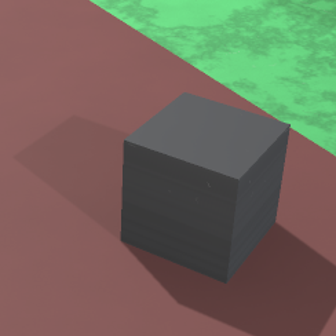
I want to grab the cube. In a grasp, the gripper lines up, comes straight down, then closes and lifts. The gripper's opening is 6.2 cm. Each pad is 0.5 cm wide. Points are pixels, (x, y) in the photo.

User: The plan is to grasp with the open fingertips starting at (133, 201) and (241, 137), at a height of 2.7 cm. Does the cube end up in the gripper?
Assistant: Yes.
